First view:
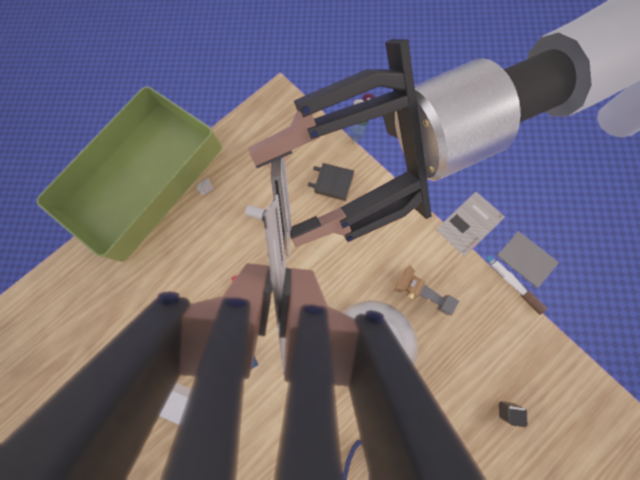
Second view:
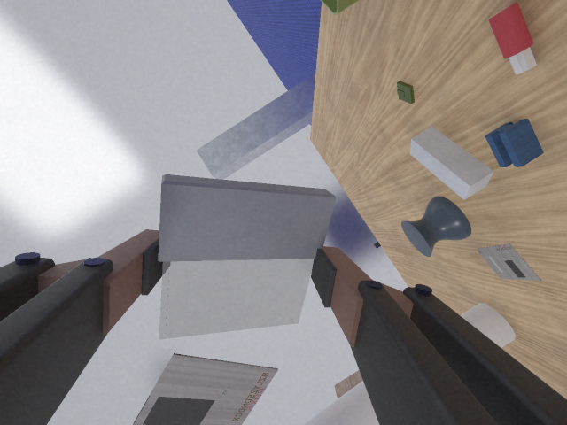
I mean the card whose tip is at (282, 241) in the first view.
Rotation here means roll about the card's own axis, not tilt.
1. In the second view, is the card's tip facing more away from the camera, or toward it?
toward
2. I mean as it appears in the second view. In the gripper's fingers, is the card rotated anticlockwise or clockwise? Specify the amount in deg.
clockwise, 13°
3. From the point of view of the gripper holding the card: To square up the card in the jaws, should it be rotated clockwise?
yes
